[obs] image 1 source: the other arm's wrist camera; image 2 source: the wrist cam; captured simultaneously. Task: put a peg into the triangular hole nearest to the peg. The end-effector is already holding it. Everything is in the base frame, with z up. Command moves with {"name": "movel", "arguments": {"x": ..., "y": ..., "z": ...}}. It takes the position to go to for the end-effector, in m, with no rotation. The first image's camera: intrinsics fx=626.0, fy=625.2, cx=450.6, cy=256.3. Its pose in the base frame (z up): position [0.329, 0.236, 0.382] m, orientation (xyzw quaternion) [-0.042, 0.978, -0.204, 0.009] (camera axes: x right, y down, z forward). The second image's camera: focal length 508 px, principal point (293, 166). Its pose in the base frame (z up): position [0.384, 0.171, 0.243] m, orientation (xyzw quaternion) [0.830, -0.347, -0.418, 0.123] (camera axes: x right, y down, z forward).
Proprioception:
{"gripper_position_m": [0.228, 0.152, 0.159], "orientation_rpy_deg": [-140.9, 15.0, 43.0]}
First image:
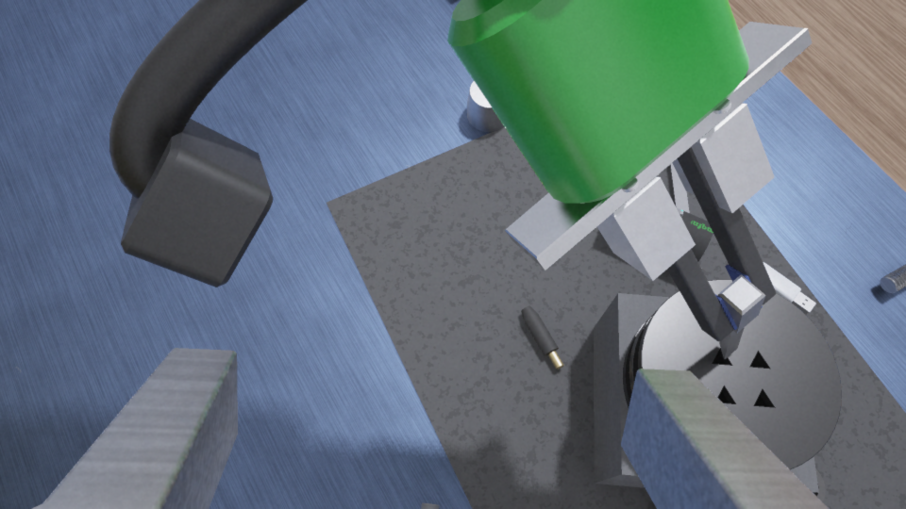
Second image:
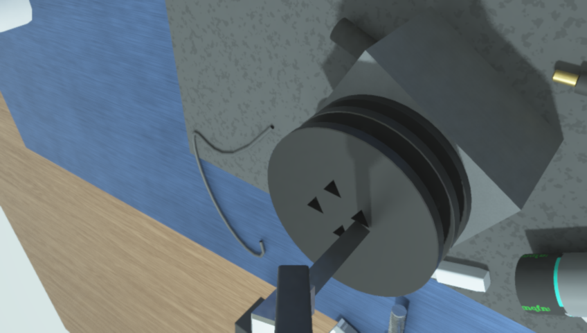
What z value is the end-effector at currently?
0.159 m
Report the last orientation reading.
[-140.9, 15.0, 43.0]
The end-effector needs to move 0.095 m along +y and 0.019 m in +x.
{"name": "movel", "arguments": {"x": 0.247, "y": 0.247, "z": 0.159}}
